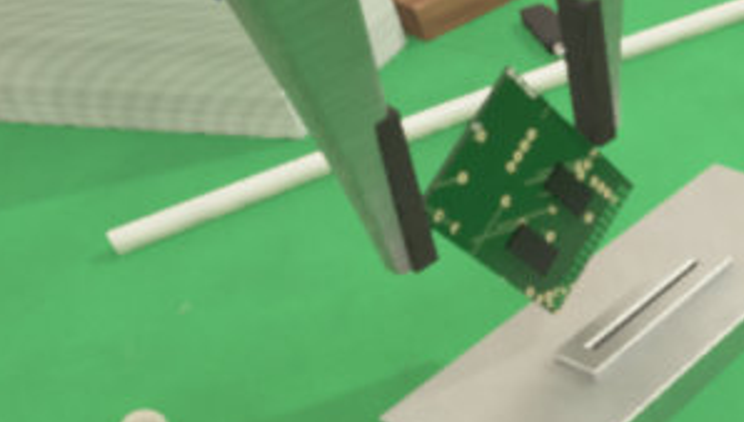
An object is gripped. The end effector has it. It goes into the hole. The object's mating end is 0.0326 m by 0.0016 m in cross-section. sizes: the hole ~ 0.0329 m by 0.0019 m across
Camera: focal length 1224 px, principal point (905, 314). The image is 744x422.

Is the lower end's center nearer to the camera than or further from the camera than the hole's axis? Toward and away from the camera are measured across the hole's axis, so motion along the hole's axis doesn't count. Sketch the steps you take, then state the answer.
Lower end at (593, 249), hole at (645, 302)
Gap along the axis ≈ 10.4 mm
Pushed straight in, it lands at (605, 287)
Its miss has a component of 25.0 px further from the camera
Scale that way ≈ 2.75 px/mm
Offset = 25.0 / 2.75 = 9.1 mm
Answer: further
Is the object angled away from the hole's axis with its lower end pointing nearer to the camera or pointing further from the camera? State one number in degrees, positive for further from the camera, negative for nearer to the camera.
18
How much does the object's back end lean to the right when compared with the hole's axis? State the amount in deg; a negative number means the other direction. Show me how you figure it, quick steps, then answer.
Lower end at (593, 249)
30 mm back along its center line: (508, 178)
If it were straight, that would be at (557, 126)
The difference has a component of 60.5 px to the left
At about 5.33 px/mm, that's 60.5 / 5.33 = 11.4 mm
Its back end leans asin(11.4 / 30) = 22° that way, so its lower end points to the right
Answer: -22
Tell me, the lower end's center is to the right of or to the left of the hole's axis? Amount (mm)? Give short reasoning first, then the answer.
Lower end at (593, 249), hole at (645, 302)
Gap along the axis ≈ 10.4 mm
Pushed straight in, it lands at (605, 287)
Its miss has a component of 34.8 px to the left
Scale that way ≈ 4.75 px/mm
Offset = 34.8 / 4.75 = 7.3 mm
Answer: left, 7.3 mm
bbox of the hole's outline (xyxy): [587, 259, 699, 348]
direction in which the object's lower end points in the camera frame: [0.33, 0.41, 0.85]
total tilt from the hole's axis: 28°
